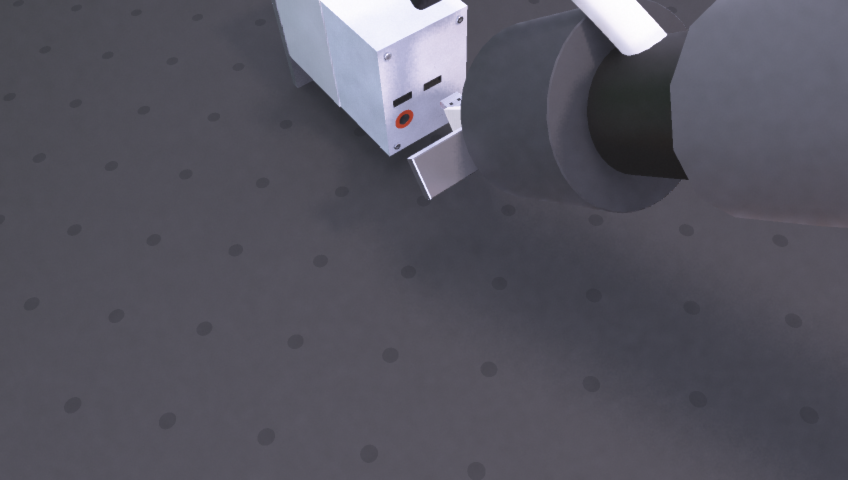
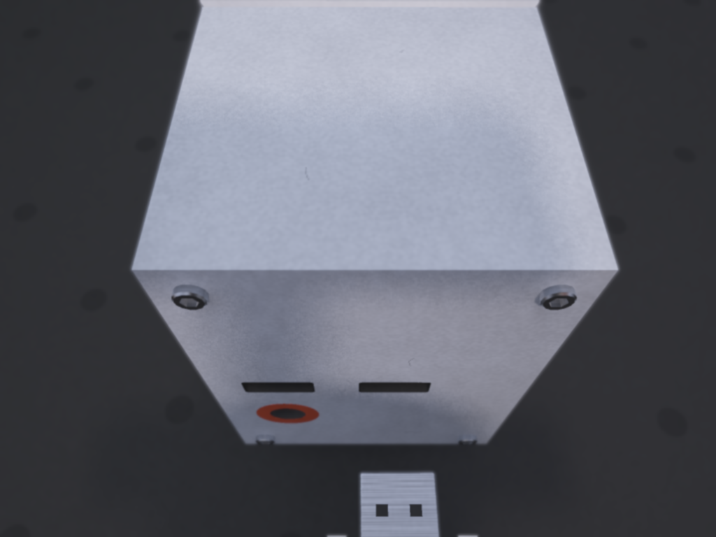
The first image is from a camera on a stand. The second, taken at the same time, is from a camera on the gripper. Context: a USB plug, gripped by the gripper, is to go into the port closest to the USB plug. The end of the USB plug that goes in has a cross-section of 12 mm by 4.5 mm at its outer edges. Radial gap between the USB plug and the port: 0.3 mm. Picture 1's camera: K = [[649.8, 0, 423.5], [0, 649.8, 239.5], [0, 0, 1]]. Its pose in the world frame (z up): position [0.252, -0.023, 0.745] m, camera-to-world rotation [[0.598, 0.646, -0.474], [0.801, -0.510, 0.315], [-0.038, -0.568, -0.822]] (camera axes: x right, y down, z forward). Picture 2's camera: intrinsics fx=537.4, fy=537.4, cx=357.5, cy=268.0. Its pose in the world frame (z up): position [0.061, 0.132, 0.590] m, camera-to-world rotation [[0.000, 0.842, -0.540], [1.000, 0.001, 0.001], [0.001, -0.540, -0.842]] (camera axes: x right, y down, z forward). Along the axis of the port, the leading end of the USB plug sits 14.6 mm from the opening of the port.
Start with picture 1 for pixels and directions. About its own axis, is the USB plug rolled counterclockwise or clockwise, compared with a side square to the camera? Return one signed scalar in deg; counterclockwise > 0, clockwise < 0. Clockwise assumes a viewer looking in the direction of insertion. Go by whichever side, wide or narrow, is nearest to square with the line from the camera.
-33
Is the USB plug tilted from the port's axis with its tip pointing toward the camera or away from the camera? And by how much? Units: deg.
0 degrees
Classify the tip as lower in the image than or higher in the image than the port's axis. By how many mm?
0.7 mm lower
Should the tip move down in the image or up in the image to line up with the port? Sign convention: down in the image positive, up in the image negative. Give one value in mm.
-0.7
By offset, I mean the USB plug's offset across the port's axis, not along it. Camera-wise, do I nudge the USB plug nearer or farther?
nearer
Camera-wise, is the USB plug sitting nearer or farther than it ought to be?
farther
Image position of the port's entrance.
[432, 83]
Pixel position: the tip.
[448, 99]
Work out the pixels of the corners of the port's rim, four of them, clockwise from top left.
[423, 84], [441, 74], [441, 81], [423, 91]
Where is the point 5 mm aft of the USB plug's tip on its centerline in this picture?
[454, 104]
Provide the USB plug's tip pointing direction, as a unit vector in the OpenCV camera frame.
[-0.60, -0.64, 0.47]
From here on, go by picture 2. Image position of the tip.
[396, 475]
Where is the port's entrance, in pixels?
[394, 387]
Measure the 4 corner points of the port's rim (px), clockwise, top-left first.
[358, 382], [431, 382], [428, 392], [358, 392]
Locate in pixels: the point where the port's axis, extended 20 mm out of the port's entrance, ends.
[398, 509]
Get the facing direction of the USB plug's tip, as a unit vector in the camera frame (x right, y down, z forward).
[-0.01, -0.84, 0.54]
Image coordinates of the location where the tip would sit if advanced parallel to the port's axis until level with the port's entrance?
[393, 389]
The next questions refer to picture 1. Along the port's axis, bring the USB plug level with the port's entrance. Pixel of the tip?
[432, 84]
